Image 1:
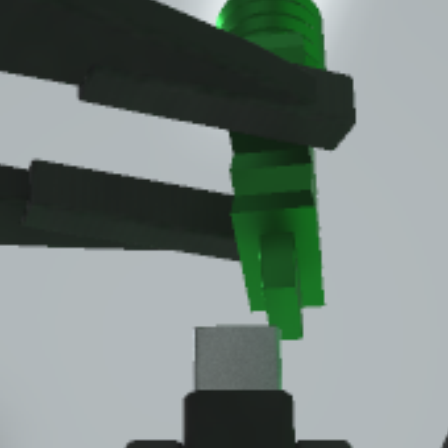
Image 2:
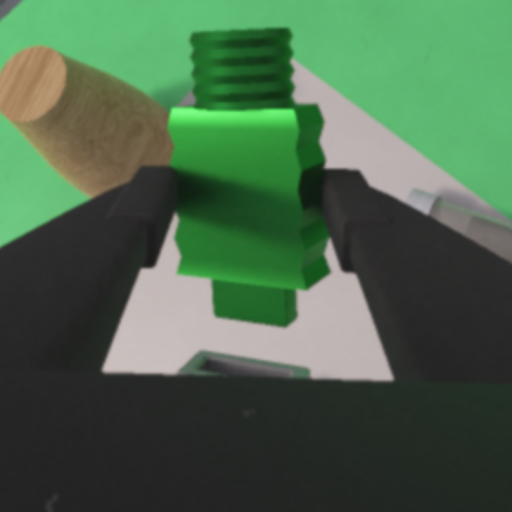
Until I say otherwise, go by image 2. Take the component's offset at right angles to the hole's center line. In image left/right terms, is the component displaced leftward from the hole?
No
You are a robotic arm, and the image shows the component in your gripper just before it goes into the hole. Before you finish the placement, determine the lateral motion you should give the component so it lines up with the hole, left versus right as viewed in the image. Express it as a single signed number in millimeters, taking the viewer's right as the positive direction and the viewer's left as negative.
-3 mm
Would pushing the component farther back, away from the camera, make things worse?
Yes
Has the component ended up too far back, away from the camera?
Yes
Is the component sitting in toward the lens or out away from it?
out
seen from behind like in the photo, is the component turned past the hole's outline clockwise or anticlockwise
clockwise
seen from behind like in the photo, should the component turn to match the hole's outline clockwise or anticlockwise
anticlockwise
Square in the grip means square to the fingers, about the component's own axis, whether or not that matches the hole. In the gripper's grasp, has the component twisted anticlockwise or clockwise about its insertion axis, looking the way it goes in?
Clockwise
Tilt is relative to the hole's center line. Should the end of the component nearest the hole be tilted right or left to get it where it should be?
left
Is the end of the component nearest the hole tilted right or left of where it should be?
right
